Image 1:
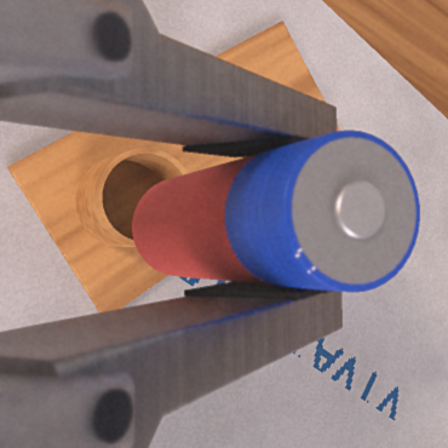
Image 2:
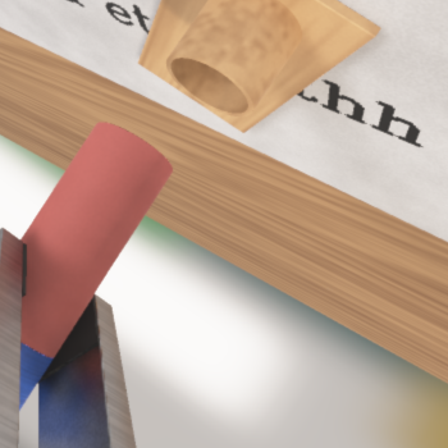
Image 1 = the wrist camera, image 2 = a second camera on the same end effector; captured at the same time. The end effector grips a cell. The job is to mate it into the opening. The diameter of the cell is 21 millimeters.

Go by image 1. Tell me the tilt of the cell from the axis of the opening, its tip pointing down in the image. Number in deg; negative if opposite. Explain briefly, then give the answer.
Tip at [180, 226]
50 mm back along its center line: [286, 216]
If it were straight, that would be at [296, 222]
The difference has a component of 6.8 px up in the image
At about 6.52 px/mm, that's 6.8 / 6.52 = 1.0 mm
Its back end leans asin(1.0 / 50) = 1° that way, so its tip points down in the image
Final answer: 1
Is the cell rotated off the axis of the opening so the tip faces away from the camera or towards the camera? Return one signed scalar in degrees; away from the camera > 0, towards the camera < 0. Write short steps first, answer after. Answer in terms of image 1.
If it were straight, the cell would be seen about 20° from end-on
It's seen about 19° from end-on
Its back end leans 20 - 19 = 1° towards the camera, so its tip points away from the camera
Final answer: 1
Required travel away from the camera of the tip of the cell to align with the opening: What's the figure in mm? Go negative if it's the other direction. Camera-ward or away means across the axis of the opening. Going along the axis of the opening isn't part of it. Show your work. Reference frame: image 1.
Image 1: tip at [180, 226], opening at [146, 197]
Image 2: tip at [134, 147], opening at [208, 86]
Let g be the gap along the axis, d the offset away from image 1's camera, and s the offset downward in image 1
s ≈ 7.3 mm
In image 1 it looks 6.0 mm out along the axis: 0.31 g + 0.95 d - 0.06 s = 6.0
In image 2 it looks 20.3 mm out along the axis: 0.93 g + 0.32 d - 0.17 s = 20.3
Solving: g = 23.5 mm, d = -0.9 mm
Final answer: 0.9
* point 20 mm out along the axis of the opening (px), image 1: [175, 193]
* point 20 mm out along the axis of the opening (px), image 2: [162, 153]
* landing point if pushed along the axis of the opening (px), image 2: [190, 67]
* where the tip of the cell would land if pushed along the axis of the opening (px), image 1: [146, 227]
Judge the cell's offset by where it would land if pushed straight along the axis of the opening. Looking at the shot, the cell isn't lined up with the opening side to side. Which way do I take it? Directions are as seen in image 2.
Right
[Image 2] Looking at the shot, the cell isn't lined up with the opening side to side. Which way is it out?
Left
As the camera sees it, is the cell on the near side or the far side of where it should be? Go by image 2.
the near side
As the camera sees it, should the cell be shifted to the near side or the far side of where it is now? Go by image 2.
the far side
